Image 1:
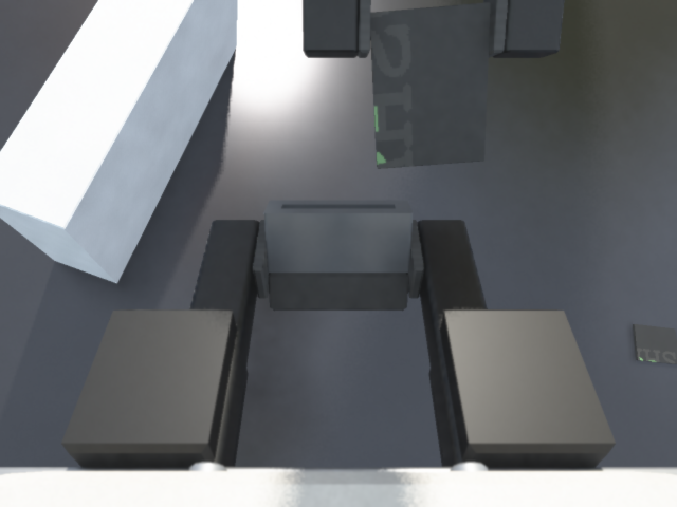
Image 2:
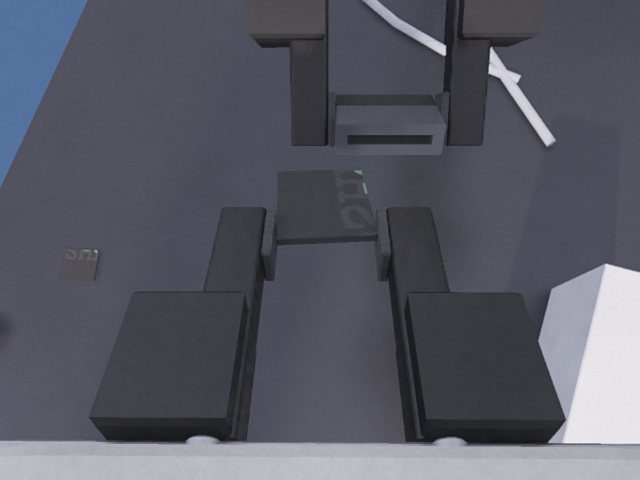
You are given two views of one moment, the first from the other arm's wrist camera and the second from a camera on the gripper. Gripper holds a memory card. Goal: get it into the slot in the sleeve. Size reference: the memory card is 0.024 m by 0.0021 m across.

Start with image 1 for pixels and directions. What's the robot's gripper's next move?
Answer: Swing the memory card's rear end 4.3 deg right, pivoting on its leading end. Shift the memory card 20.0 mm left and 8.4 mm closer to the camera. Then push it straight in.
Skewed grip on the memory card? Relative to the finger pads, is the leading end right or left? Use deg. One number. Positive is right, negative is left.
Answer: 4.4
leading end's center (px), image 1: (429,164)
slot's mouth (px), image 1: (338,206)
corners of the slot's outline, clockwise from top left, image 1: (282,204), (394,204), (395,208), (281,208)
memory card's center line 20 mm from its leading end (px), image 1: (429,70)
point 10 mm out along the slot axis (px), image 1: (338,161)
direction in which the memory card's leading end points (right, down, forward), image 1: [0.08, 0.92, 0.39]
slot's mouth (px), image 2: (389,139)
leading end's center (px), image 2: (319,172)
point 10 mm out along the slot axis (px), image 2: (393,156)
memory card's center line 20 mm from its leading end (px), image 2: (324,211)
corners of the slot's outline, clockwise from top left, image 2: (347,135), (433,135), (431,144), (347,144)
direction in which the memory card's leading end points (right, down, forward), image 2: [-0.06, -0.61, 0.79]
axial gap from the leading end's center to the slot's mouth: 8.0 mm
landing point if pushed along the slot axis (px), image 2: (319,159)
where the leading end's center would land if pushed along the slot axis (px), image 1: (427,198)
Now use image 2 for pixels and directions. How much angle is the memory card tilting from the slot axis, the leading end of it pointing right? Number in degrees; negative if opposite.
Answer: -4.4
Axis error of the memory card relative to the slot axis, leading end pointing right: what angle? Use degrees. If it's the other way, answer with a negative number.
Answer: -4.4
